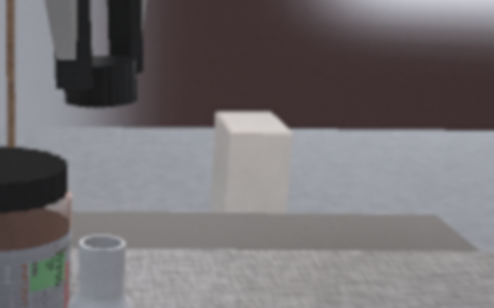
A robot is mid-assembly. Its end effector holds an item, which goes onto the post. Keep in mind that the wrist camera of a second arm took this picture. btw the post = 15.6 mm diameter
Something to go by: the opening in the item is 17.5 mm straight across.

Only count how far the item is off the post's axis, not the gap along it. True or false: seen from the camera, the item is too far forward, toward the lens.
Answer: False
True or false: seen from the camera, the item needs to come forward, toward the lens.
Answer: True
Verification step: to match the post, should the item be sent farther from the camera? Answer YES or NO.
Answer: NO
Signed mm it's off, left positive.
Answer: 1 mm
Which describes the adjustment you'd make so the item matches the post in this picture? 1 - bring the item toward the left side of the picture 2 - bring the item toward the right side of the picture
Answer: 2
